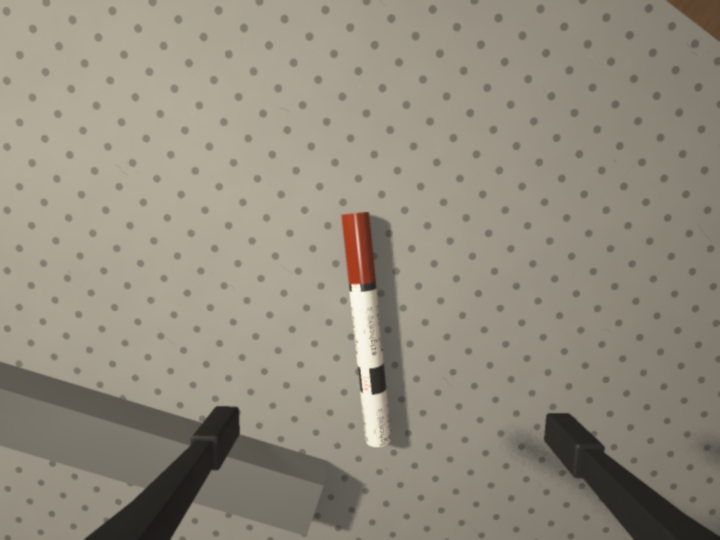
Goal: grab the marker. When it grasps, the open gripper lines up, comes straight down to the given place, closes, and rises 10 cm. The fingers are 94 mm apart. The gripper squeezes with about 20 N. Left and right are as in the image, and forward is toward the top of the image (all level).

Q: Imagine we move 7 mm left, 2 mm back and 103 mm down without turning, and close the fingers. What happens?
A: It slips out of the fingers as they lift.

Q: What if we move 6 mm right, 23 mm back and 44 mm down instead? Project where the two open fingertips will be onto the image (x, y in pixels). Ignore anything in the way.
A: (289, 416) and (505, 420)

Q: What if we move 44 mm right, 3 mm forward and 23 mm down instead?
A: (378, 381) and (634, 386)

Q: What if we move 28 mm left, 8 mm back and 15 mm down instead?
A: (177, 418) and (442, 423)

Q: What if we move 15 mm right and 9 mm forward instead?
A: (287, 393) and (595, 399)

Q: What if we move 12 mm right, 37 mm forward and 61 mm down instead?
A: (306, 274) and (511, 278)
